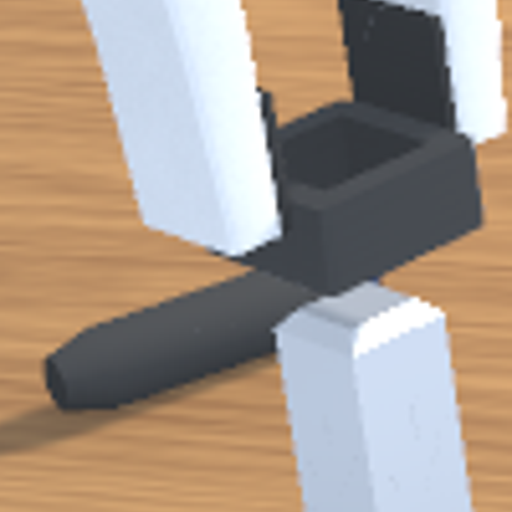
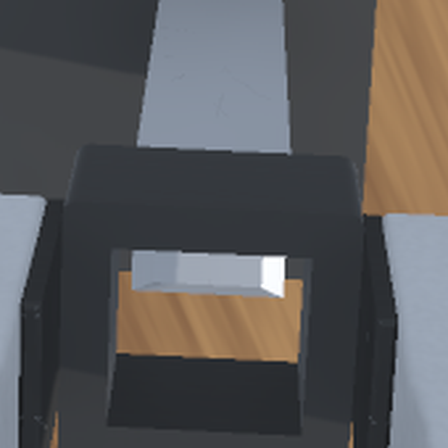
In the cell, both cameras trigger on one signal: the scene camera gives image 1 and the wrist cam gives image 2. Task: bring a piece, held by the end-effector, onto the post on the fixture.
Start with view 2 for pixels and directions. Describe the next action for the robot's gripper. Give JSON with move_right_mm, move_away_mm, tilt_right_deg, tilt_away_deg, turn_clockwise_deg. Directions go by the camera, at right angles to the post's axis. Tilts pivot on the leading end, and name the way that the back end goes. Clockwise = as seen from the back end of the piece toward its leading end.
{"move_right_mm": -0.3, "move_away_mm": 0.4, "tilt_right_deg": 0, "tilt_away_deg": 0, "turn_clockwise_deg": 0}
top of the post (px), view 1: (356, 304)
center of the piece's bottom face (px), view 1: (345, 239)
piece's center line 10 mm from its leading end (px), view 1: (332, 154)
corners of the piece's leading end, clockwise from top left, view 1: (202, 252), (356, 181), (489, 225), (333, 300)
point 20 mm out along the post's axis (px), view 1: (330, 134)
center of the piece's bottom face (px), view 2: (210, 275)
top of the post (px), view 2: (209, 235)
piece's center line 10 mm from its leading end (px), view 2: (207, 342)
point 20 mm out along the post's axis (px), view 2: (203, 365)
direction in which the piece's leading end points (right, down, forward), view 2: [0.02, -0.24, 0.97]
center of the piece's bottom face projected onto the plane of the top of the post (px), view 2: (212, 231)
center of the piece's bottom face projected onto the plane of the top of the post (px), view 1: (355, 302)
